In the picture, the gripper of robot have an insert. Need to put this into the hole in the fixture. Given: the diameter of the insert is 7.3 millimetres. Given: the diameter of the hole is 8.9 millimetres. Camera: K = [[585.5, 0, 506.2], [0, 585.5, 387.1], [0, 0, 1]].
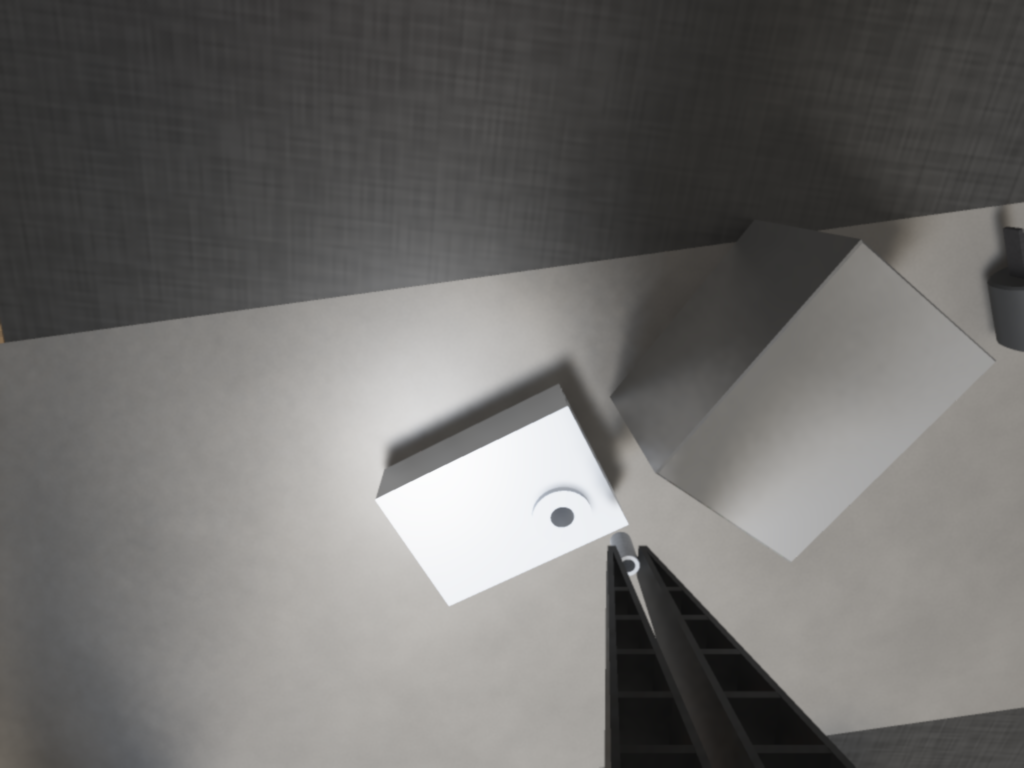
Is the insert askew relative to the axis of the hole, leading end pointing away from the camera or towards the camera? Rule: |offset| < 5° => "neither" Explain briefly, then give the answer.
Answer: Leading end at (620, 541)
10 mm back along its center line: (625, 556)
If it were straight, that would be at (627, 559)
The difference has a component of 3.6 px towards the camera
At about 2.51 px/mm, that's 3.6 / 2.51 = 1.4 mm
Its tail end leans asin(1.4 / 10) = 8° that way, so its leading end points away from the camera
Final answer: Away

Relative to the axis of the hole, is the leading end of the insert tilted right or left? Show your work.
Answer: Leading end at (620, 541)
10 mm back along its center line: (625, 556)
If it were straight, that would be at (627, 559)
The difference has a component of 1.5 px left
At about 3.08 px/mm, that's 1.5 / 3.08 = 0.5 mm
Its tail end leans asin(0.5 / 10) = 3° that way, so its leading end points right
Final answer: Right

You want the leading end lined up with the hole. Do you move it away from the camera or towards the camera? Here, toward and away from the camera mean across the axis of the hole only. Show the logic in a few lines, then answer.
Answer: Leading end at (620, 541), hole at (562, 517)
Gap along the axis ≈ 14.0 mm
Pushed straight in, it lands at (611, 518)
Its miss has a component of 15.7 px away from the camera
Scale that way ≈ 2.33 px/mm
Offset = 15.7 / 2.33 = 6.7 mm
Final answer: Towards

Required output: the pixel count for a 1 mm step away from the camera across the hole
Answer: 2.4

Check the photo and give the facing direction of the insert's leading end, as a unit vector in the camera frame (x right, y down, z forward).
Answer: [0.04, -0.24, 0.97]

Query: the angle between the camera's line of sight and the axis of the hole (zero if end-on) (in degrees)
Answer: 34

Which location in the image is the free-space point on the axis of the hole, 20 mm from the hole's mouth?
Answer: (570, 551)

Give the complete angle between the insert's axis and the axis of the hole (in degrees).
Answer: 9
